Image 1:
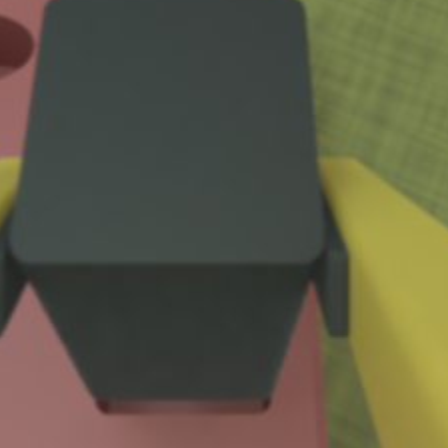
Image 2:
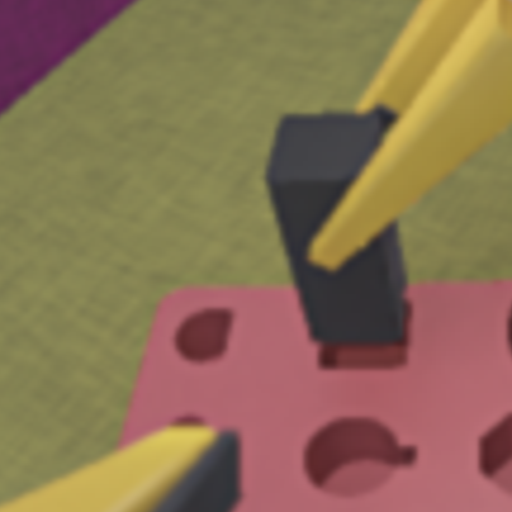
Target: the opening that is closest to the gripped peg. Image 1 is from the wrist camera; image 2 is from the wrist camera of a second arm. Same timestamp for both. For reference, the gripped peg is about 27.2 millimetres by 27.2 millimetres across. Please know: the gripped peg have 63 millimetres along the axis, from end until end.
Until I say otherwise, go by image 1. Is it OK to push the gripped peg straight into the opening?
Yes. It's lined up and straight, so guide it straight in.

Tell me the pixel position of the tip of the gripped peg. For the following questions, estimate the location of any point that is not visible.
[183, 298]

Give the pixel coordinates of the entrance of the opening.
[184, 317]

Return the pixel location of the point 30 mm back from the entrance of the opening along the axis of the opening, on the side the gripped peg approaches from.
[180, 262]

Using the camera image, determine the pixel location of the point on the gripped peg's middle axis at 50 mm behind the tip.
[175, 168]

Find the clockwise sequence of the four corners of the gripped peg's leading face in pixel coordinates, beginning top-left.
[101, 208], [268, 208], [276, 400], [85, 400]

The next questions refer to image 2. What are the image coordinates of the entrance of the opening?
[365, 333]

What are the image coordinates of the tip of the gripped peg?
[359, 308]

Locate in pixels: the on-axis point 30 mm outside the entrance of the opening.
[350, 265]

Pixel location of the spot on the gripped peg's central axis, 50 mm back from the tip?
[330, 182]

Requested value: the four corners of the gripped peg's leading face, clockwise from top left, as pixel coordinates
[320, 276], [408, 273], [401, 342], [308, 344]

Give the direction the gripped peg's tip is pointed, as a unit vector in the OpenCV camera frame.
[0.07, 0.78, 0.62]

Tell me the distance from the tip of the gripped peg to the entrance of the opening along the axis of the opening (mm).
12 mm

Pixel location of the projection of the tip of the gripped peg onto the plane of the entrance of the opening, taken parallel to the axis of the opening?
[365, 333]

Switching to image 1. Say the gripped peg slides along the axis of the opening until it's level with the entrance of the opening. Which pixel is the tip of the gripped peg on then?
[184, 317]

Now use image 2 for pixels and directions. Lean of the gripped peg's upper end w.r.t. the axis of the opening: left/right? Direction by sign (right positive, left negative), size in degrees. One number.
-0.5

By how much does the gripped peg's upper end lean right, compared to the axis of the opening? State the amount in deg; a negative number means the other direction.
-0.5
